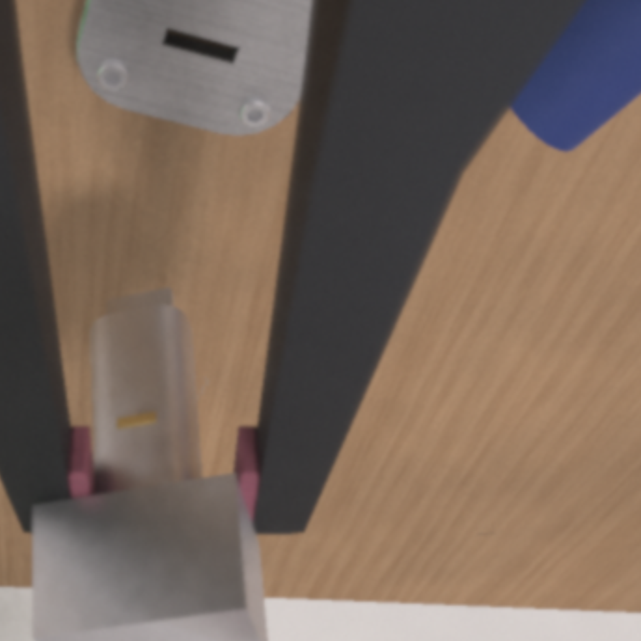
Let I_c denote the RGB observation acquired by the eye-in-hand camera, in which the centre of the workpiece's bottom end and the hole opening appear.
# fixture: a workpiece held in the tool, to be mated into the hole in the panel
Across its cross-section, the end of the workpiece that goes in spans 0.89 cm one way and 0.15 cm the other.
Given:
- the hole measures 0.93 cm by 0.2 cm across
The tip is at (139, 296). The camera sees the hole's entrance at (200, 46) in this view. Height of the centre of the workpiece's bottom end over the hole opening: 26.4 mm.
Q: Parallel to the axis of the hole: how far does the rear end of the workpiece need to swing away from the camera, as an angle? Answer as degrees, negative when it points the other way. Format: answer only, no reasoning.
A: -1

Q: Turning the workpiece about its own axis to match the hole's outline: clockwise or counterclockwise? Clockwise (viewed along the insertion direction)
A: Clockwise

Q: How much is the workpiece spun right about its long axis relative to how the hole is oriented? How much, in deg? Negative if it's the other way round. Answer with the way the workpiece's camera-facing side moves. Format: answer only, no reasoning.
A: -30

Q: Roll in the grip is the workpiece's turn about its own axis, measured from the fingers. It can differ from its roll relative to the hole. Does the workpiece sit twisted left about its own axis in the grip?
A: Yes

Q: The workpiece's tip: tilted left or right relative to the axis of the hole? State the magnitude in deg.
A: Left, 3°

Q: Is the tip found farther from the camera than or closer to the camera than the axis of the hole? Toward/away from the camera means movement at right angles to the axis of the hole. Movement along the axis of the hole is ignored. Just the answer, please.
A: Farther

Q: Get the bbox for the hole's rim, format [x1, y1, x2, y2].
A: [163, 29, 237, 62]

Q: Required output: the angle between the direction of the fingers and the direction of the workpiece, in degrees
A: 91°

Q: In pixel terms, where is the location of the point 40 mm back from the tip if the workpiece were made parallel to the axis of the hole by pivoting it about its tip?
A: (136, 567)

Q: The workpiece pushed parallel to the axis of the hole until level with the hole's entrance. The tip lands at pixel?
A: (141, 150)

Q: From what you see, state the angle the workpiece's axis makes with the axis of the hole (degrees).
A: 3°
